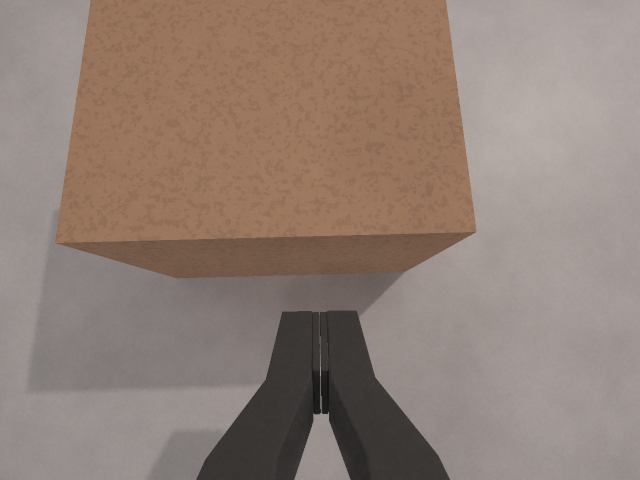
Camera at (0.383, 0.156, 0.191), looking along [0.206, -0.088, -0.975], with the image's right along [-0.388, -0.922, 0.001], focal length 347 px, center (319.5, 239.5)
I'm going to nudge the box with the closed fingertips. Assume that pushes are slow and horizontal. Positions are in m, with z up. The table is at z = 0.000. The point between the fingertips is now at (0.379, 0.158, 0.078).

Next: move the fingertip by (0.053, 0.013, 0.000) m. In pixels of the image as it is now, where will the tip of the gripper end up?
(224, 198)

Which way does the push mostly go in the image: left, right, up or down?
up

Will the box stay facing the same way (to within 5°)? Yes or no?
No

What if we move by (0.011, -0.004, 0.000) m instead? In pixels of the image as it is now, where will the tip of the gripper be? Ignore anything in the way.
(317, 294)

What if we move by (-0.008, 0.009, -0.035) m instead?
(306, 358)

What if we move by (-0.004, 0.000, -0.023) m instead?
(324, 341)

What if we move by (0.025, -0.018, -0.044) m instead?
(334, 261)
